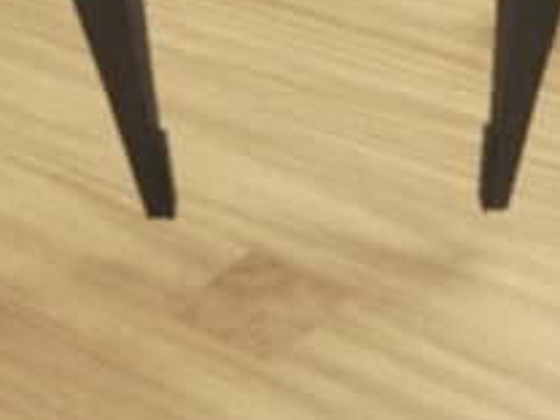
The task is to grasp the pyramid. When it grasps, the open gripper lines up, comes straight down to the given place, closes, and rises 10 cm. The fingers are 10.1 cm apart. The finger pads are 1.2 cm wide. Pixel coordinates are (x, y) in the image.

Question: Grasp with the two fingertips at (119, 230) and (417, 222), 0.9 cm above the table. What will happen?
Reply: The fingers miss it, and close on air.
